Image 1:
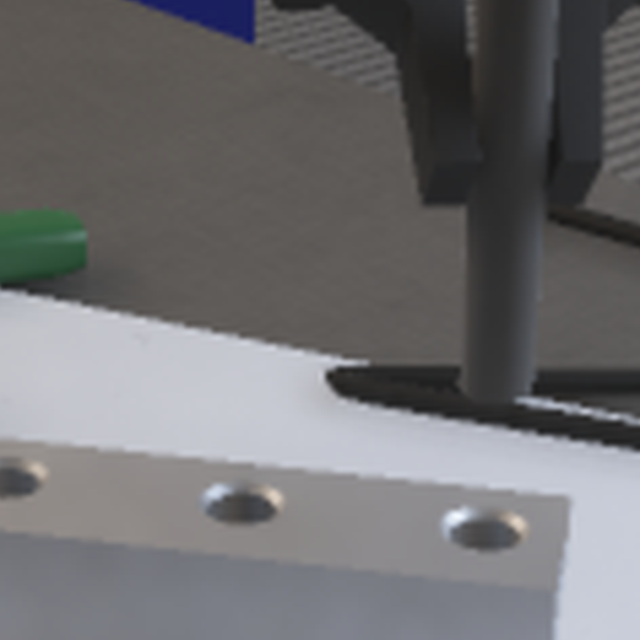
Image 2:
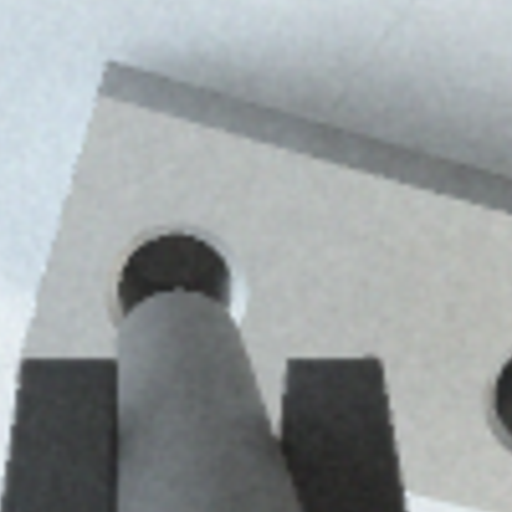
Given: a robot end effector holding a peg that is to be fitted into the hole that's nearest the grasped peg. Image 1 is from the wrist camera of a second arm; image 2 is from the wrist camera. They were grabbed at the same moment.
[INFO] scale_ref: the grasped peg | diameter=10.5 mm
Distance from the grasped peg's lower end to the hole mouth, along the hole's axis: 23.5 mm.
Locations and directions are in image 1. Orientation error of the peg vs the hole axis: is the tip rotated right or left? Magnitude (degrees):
right, 1 degree
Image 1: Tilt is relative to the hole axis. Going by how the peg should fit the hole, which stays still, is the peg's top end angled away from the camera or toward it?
The top end is angled 2 degrees toward the camera.
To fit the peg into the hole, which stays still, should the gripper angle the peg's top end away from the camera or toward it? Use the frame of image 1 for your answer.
Angle the top end 2 degrees away from the camera.
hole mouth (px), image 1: (485, 528)
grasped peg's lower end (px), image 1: (495, 386)
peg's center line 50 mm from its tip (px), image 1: (514, 38)
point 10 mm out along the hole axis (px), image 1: (489, 469)
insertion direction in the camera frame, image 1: [-0.03, 0.80, 0.60]
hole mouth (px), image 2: (175, 293)
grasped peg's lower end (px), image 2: (179, 353)
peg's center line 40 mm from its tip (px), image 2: (204, 492)
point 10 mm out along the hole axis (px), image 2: (177, 316)
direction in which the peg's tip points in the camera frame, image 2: [-0.03, 0.00, 1.00]
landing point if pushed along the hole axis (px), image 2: (176, 293)
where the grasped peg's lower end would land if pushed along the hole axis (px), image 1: (484, 528)
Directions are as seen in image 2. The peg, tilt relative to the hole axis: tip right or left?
left
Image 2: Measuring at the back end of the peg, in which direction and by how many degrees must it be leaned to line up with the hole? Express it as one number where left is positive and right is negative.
+2°
